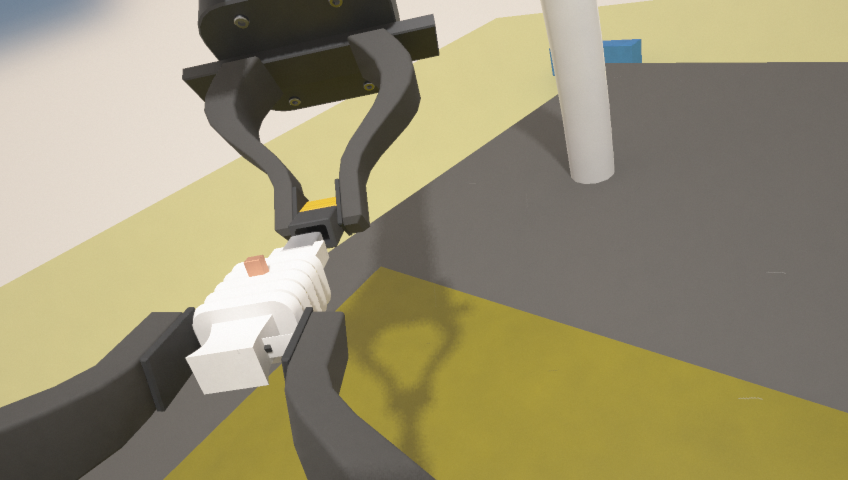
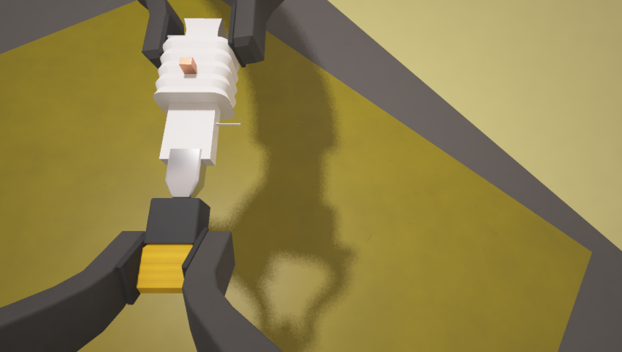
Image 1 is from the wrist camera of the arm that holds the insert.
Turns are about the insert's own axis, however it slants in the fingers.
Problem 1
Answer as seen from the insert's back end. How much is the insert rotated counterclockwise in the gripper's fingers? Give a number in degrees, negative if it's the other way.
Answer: +11
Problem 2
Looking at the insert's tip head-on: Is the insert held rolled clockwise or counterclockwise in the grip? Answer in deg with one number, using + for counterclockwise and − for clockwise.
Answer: -11
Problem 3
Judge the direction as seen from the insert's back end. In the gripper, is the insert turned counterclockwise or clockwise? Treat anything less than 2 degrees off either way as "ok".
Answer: Counterclockwise
